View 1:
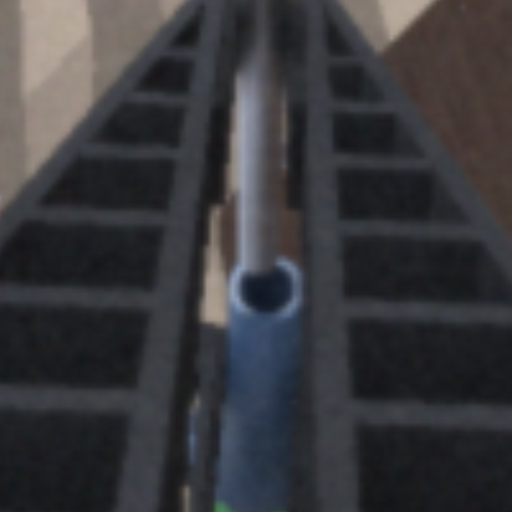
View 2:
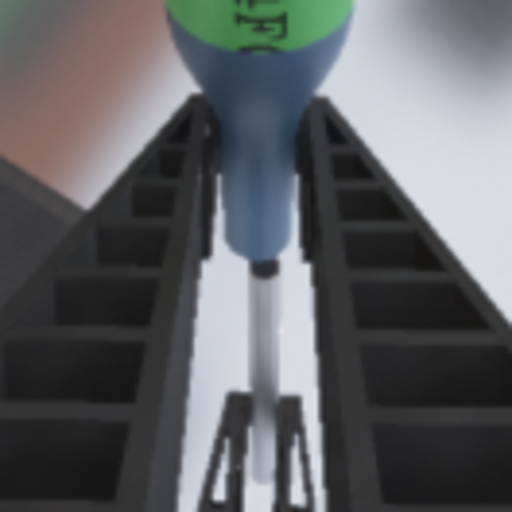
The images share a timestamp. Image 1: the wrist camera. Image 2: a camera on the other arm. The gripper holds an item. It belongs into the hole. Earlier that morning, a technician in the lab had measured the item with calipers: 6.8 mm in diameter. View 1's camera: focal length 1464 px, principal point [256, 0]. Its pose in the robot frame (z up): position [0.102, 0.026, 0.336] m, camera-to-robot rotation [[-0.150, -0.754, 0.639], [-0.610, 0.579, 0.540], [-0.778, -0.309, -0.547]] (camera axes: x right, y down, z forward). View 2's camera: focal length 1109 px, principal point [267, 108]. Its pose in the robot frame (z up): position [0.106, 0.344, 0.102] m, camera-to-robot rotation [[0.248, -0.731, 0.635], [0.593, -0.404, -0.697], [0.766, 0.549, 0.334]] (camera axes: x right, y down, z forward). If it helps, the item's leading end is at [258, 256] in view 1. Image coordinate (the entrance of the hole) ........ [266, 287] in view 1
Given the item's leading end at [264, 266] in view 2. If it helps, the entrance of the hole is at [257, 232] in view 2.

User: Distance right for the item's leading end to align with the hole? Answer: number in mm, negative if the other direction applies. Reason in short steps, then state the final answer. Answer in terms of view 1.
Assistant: Leading end at [258, 256], hole at [266, 287]
Gap along the axis ≈ 10.8 mm
Pushed straight in, it lands at [256, 289]
Its miss has a component of 9.3 px left
Scale that way ≈ 5.93 px/mm
Offset = 9.3 / 5.93 = 1.6 mm
Final answer: 1.6
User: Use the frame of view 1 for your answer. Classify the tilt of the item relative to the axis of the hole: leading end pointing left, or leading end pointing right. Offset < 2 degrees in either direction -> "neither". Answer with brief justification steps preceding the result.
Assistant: Leading end at [258, 256]
50 mm back along its center line: [262, 78]
If it were straight, that would be at [265, 67]
The difference has a component of 3.1 px left
At about 7.32 px/mm, that's 3.1 / 7.32 = 0.4 mm
Its tail end leans asin(0.4 / 50) = 0° that way
Final answer: neither
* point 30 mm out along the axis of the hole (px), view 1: [271, 189]
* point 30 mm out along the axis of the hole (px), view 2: [256, 313]
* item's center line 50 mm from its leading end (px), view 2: [263, 391]
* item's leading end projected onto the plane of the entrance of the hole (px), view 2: [265, 235]
